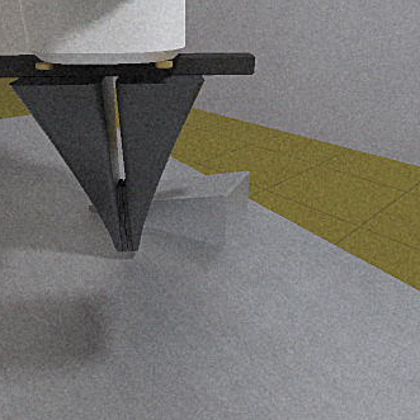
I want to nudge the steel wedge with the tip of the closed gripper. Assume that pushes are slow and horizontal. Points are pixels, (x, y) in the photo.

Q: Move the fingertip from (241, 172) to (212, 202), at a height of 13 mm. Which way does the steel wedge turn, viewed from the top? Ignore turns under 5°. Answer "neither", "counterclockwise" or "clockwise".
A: clockwise
